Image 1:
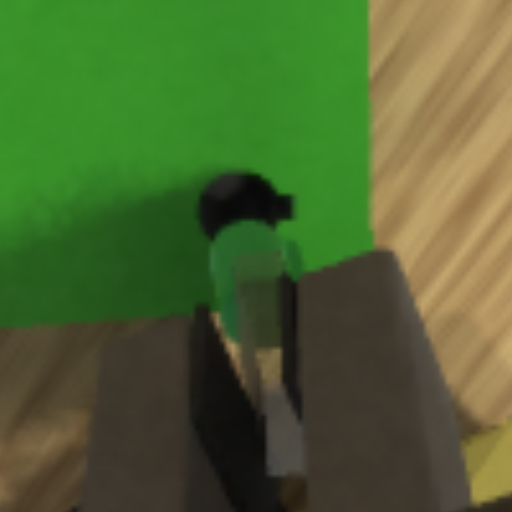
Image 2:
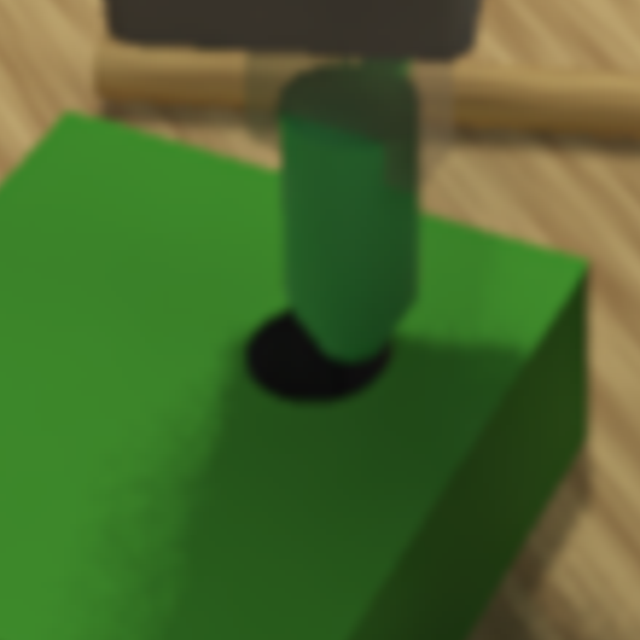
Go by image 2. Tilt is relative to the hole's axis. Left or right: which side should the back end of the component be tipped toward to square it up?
Left
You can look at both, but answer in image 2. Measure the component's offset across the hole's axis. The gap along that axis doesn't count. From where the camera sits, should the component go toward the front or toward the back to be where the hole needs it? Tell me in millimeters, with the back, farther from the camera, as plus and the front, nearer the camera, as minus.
+1.2 mm
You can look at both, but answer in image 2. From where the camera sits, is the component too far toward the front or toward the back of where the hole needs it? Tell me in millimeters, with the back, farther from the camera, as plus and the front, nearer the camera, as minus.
-1.2 mm
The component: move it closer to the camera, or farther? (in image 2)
Farther
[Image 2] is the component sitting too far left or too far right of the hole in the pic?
too far right
